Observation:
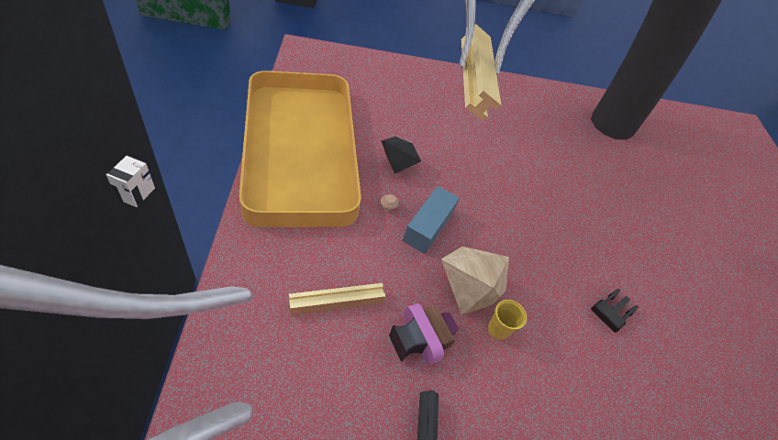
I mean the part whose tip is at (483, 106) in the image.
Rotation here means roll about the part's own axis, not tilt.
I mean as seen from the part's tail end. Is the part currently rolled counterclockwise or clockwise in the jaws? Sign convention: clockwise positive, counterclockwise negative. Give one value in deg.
-28
